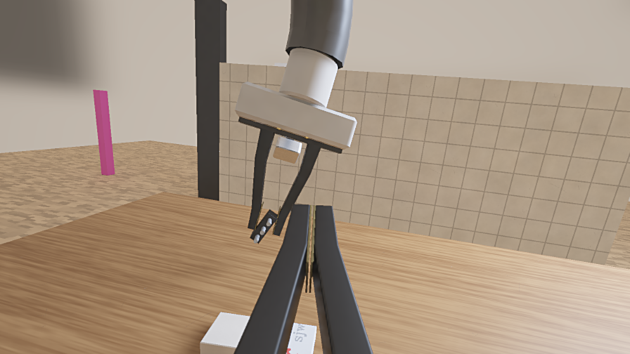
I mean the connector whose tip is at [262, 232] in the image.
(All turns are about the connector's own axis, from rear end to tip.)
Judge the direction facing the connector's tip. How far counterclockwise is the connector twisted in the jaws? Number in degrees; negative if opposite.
-21
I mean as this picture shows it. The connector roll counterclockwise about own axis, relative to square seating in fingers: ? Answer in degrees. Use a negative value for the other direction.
-21
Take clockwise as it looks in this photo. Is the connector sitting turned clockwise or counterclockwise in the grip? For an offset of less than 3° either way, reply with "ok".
Clockwise
